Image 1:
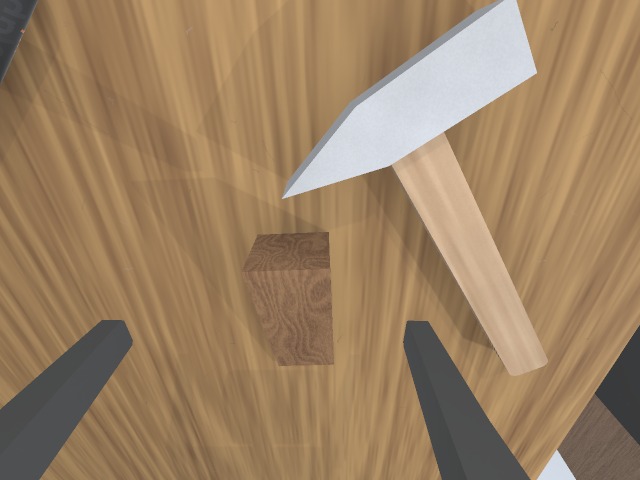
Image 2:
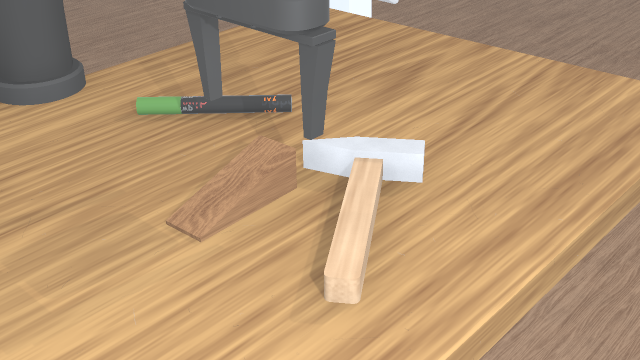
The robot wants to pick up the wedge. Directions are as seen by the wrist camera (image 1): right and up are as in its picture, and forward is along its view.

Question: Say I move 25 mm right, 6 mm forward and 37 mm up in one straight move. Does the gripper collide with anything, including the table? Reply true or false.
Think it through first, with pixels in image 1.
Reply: Path of the gripper's tip: (265, 331) to (334, 229)
Height above the table: 56 mm to 33 mm
Nothing is in the way.
Answer: false

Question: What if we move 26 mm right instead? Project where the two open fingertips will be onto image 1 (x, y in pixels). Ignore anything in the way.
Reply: (201, 329) and (478, 330)

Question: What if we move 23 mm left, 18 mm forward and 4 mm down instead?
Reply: (101, 328) and (336, 328)

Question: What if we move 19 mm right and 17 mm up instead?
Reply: (181, 284) and (458, 284)

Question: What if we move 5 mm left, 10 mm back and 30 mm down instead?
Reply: (92, 433) and (399, 436)
